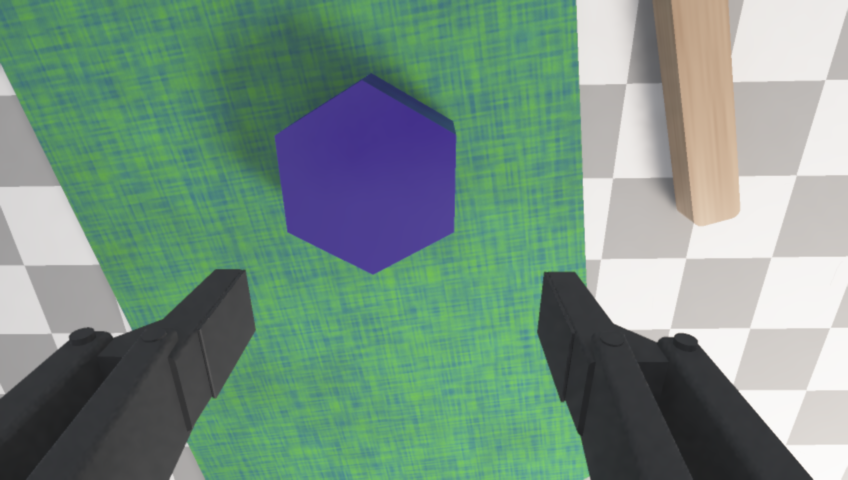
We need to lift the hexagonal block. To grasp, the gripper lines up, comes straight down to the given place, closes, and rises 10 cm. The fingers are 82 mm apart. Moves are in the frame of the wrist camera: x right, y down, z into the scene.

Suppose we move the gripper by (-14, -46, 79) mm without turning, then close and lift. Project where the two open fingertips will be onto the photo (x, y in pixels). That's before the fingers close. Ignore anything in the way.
(282, 175) and (465, 176)

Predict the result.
It's held firmly, and lifts cleanly.

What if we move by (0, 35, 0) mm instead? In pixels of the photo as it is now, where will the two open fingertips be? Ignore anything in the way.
(251, 425) and (540, 428)

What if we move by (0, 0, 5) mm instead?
(255, 298) and (535, 300)

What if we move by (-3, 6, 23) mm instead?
(266, 310) and (513, 313)

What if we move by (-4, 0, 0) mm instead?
(235, 300) and (524, 302)
